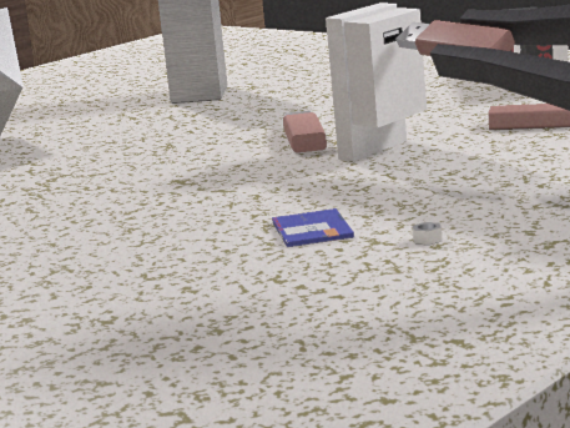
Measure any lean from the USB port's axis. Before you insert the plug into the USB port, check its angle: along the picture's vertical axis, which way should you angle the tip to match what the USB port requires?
Down
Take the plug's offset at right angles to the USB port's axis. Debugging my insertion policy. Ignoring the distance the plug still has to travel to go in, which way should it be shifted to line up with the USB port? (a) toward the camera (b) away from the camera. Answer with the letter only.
a
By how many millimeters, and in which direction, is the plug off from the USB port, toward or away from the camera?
2.8 mm away from the camera
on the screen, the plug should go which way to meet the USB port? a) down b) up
a
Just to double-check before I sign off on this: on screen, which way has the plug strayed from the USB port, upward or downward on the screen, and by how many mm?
Upward, 0.9 mm
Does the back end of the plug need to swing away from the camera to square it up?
Yes
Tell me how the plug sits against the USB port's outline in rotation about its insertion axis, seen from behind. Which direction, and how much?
Counterclockwise, 25 degrees
